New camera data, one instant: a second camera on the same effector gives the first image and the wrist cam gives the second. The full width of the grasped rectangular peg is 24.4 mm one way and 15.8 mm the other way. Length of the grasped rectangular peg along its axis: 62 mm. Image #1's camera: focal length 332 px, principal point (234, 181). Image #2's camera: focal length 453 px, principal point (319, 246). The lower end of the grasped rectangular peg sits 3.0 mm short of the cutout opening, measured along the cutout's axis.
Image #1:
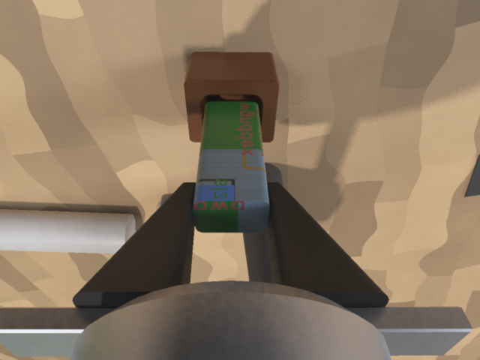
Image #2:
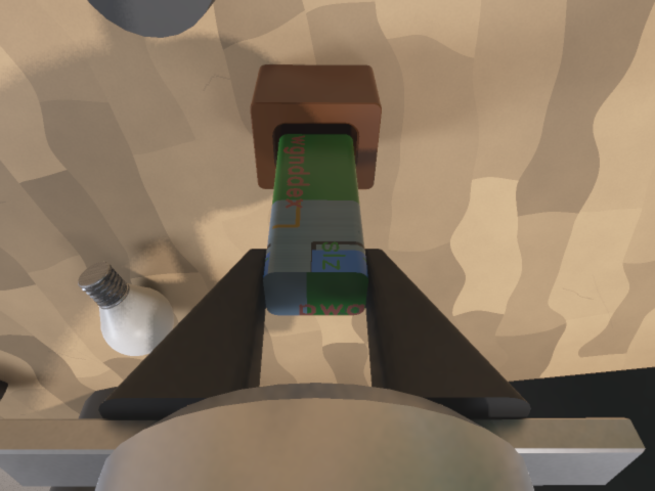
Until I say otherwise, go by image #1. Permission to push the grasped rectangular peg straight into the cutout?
Yes. It's lined up and straight, so push it straight in.

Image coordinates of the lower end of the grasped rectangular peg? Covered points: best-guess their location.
(231, 116)

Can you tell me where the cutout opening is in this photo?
(231, 114)

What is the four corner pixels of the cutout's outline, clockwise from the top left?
(200, 95), (262, 95), (259, 131), (203, 130)

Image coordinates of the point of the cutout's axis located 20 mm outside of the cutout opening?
(231, 138)

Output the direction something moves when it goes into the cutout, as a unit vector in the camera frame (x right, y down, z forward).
[-0.01, -0.68, 0.73]

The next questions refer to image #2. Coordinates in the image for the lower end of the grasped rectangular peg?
(316, 155)

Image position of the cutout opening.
(315, 149)

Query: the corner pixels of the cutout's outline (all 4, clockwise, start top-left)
(273, 123), (358, 124), (354, 173), (276, 173)

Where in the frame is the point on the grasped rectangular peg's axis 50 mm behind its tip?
(315, 259)

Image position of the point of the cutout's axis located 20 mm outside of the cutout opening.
(315, 183)

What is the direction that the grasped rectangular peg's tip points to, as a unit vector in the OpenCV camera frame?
[-0.01, -0.69, 0.73]

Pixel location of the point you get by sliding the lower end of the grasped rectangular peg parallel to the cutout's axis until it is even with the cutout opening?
(316, 150)

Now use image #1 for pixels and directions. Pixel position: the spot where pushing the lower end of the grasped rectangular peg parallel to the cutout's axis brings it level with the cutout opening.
(231, 113)

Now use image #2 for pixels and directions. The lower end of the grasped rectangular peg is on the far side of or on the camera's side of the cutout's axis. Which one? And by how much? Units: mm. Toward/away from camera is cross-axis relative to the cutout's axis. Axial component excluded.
0 mm
